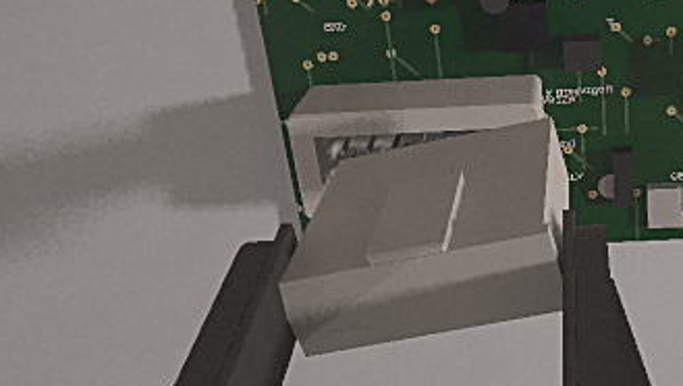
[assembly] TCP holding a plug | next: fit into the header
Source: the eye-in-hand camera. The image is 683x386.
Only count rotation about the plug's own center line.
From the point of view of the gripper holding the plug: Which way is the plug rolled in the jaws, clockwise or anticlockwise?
Anticlockwise
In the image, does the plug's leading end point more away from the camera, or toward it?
Away
